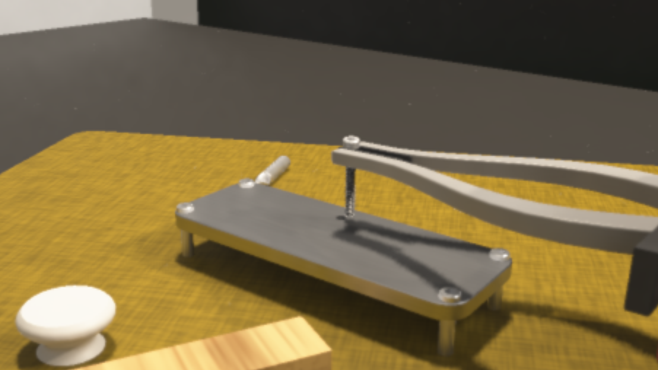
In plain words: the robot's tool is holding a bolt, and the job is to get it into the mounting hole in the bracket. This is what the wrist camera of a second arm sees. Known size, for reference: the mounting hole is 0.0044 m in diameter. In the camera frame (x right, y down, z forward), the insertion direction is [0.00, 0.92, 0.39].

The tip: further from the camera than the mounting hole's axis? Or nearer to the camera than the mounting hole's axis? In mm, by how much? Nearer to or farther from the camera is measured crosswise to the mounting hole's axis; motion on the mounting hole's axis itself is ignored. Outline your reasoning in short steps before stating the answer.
Tip at (349, 214), mounting hole at (341, 217)
Gap along the axis ≈ 2.3 mm
Pushed straight in, it lands at (349, 220)
Its miss has a component of 2.3 px nearer to the camera
Scale that way ≈ 0.99 px/mm
Offset = 2.3 / 0.99 = 2.3 mm
Answer: 2.3 mm nearer

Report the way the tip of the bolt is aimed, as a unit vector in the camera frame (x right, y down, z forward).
[0.01, 0.89, 0.46]

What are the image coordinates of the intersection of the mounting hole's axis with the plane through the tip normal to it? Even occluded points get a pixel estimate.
(341, 212)

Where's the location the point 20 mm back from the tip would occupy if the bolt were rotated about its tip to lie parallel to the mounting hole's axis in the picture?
(351, 165)

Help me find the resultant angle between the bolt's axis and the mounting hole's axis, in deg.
5
